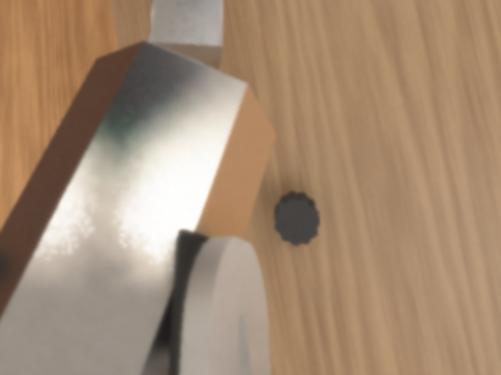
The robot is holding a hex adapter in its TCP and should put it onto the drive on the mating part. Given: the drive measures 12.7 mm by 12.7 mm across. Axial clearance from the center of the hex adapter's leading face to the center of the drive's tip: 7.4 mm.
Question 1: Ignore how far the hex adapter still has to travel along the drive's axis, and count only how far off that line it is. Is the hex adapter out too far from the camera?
No
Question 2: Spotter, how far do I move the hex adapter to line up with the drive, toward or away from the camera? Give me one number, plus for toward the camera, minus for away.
-3.0 mm
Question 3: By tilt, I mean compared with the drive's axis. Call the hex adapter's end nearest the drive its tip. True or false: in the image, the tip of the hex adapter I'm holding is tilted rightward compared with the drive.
True
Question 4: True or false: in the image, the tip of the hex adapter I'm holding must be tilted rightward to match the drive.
False
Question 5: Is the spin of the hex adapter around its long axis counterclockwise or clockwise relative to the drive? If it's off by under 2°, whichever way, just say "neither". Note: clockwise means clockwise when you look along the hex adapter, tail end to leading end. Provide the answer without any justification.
counterclockwise
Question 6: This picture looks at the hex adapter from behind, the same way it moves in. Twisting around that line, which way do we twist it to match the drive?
Clockwise.
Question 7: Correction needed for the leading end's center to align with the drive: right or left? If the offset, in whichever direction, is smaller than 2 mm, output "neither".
neither
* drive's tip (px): [184, 59]
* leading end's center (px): [186, 94]
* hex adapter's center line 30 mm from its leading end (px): [100, 290]
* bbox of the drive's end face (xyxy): [146, 41, 224, 76]
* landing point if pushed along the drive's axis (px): [188, 52]
